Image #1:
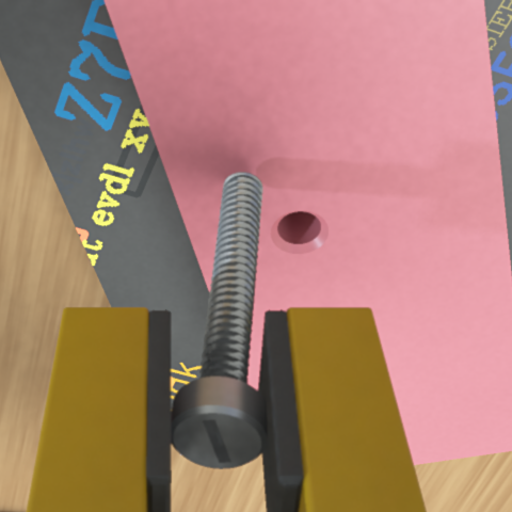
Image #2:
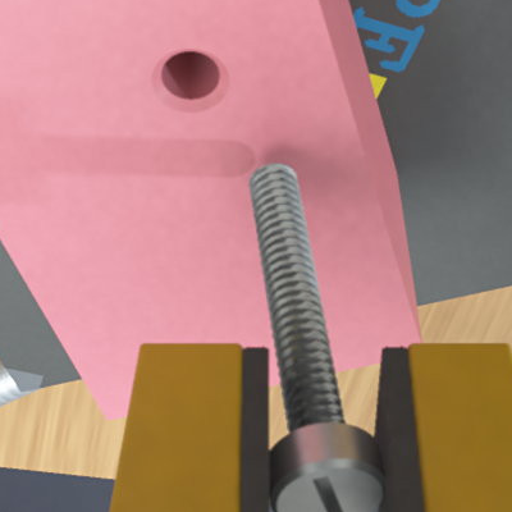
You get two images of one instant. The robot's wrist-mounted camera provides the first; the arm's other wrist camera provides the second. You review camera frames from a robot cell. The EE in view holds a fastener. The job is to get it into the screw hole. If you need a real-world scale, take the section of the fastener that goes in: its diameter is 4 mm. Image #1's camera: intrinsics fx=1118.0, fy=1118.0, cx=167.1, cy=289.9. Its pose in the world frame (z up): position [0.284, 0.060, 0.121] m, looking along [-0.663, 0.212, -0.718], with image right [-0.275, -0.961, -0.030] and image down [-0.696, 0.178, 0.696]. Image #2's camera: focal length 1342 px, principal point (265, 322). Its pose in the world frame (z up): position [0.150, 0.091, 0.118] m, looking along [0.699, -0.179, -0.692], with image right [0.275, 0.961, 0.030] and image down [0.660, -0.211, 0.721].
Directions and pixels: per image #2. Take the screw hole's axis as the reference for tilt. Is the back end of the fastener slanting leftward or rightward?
It slants rightward.
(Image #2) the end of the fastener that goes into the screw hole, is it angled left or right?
left
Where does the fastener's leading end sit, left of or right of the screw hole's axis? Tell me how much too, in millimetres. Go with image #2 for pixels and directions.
right, 6.2 mm
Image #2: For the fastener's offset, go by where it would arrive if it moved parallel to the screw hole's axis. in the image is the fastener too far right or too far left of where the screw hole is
too far right
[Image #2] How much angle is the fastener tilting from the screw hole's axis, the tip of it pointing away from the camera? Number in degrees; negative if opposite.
0
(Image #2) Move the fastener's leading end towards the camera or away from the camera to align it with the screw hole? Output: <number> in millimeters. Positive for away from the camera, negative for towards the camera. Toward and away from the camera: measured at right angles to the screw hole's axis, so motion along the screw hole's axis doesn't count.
-7.9
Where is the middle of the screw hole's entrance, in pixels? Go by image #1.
(299, 232)
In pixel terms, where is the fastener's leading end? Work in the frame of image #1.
(243, 186)
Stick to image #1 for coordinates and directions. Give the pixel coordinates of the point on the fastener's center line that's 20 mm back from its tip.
(228, 334)
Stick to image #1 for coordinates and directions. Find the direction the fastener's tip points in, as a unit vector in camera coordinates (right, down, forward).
[0.11, -0.69, 0.72]
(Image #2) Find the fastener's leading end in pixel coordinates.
(272, 179)
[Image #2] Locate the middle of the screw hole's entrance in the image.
(190, 81)
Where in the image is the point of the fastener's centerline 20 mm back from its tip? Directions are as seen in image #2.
(305, 366)
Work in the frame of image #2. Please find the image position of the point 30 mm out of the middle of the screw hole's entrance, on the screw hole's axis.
(186, 374)
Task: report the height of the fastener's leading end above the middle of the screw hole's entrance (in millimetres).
2.5 mm
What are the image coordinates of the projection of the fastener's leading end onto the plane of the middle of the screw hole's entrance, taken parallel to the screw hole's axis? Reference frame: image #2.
(271, 160)
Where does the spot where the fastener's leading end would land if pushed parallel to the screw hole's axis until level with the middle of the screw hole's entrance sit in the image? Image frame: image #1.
(242, 170)
